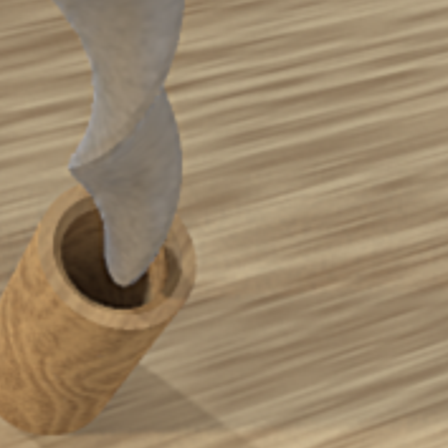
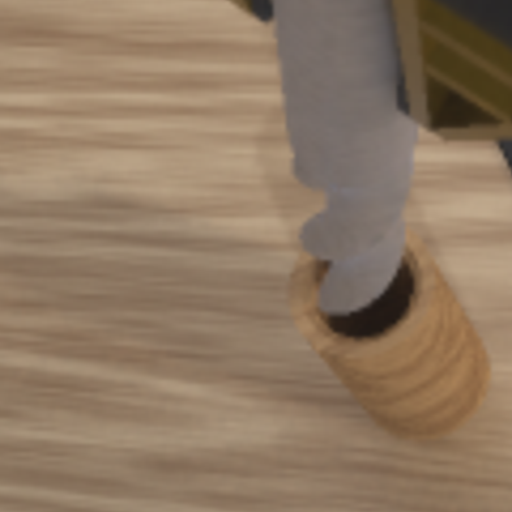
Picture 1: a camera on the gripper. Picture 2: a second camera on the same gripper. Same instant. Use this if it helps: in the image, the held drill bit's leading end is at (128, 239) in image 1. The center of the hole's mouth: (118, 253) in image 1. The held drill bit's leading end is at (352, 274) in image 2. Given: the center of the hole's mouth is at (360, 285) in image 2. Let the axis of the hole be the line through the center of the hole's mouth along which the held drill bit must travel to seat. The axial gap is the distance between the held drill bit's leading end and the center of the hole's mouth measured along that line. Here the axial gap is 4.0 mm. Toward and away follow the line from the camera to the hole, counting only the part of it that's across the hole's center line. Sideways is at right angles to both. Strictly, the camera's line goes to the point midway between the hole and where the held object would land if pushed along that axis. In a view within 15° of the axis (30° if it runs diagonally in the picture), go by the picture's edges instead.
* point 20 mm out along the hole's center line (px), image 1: (169, 174)
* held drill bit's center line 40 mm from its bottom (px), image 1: (119, 44)
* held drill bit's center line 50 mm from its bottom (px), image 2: (352, 175)
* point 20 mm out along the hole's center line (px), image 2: (319, 227)
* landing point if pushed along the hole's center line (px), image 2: (359, 285)
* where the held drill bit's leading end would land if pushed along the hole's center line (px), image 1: (119, 253)
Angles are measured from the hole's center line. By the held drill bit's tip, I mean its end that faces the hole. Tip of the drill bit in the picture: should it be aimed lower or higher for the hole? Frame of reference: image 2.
lower
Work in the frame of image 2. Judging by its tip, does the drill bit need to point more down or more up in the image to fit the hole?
down
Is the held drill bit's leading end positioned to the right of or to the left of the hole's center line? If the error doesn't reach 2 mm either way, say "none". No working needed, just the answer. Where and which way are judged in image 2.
none
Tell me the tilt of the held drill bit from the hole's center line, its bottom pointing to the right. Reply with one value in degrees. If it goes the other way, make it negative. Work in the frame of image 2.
-15
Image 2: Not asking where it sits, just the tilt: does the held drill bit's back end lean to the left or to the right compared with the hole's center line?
right
